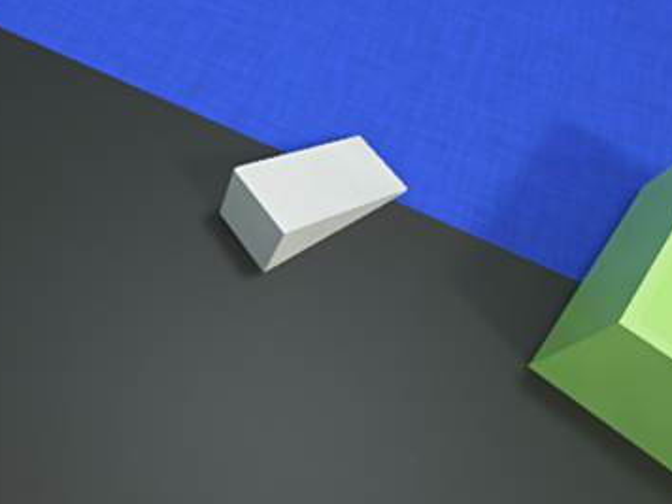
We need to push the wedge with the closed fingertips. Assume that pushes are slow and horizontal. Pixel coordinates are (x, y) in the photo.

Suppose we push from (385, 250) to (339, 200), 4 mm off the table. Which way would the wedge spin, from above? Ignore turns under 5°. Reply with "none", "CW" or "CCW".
CCW
